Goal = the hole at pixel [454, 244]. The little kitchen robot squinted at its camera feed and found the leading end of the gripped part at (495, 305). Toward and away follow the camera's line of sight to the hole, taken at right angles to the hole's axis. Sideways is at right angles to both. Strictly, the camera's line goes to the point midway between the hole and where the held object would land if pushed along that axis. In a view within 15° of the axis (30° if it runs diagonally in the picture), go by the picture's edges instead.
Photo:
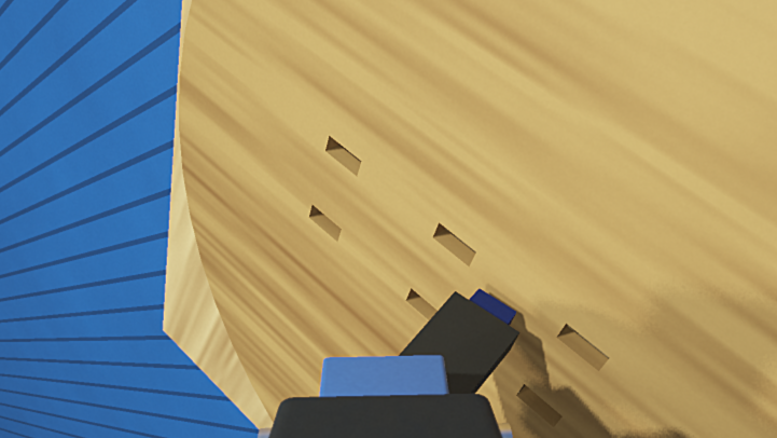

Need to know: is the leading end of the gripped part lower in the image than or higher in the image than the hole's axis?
lower
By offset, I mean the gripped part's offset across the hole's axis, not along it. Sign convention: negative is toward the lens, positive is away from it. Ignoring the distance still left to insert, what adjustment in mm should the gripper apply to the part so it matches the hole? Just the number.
1
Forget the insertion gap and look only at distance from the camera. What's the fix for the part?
Move it away from the camera.
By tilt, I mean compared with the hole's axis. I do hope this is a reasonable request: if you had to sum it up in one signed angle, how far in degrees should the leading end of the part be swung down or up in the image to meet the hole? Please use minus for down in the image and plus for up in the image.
-5.4°
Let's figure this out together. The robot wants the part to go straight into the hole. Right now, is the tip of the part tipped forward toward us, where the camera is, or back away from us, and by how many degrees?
Back away from us, 5.1 degrees.
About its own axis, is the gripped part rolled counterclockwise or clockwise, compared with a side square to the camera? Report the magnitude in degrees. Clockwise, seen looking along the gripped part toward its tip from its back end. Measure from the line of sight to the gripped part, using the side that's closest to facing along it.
counterclockwise, 10.1°
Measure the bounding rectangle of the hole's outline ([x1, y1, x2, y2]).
[432, 222, 476, 266]
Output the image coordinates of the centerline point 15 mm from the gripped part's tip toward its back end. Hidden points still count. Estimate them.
(454, 353)
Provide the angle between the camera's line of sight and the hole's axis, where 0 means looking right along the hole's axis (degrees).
45.8°
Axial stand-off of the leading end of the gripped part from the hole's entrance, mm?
2 mm
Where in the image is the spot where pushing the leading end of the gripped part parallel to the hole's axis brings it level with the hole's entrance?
(502, 299)
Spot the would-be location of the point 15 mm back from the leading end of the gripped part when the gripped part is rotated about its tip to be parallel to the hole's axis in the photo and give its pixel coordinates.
(444, 350)
